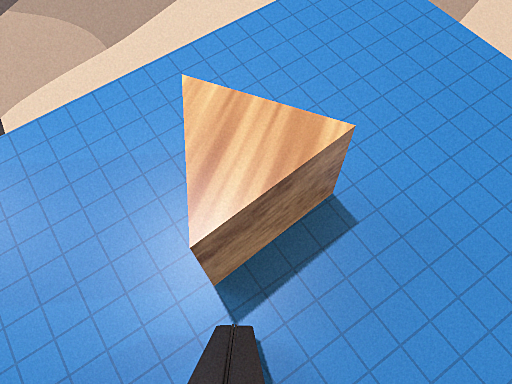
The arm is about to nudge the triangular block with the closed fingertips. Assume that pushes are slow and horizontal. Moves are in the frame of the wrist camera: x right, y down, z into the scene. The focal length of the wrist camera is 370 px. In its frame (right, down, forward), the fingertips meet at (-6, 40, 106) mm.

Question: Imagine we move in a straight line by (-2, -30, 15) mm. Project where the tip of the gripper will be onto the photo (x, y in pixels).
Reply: (233, 221)

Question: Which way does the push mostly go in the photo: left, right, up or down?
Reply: up

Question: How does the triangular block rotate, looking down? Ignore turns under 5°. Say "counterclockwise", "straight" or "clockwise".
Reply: clockwise

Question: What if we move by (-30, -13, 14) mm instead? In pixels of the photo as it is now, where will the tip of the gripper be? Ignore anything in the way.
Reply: (146, 274)

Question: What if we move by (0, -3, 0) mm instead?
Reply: (235, 321)

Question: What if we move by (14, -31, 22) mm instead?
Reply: (278, 217)
